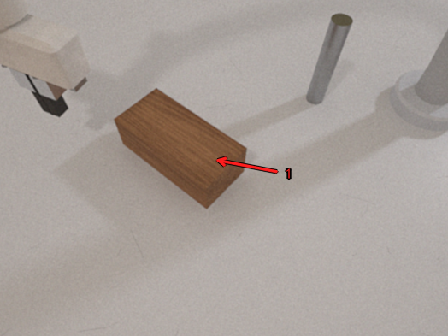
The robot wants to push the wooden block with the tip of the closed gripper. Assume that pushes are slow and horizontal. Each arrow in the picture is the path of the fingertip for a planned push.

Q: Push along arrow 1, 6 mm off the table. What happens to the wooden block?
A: It slides, and turns clockwise by about 15° (seen from above).
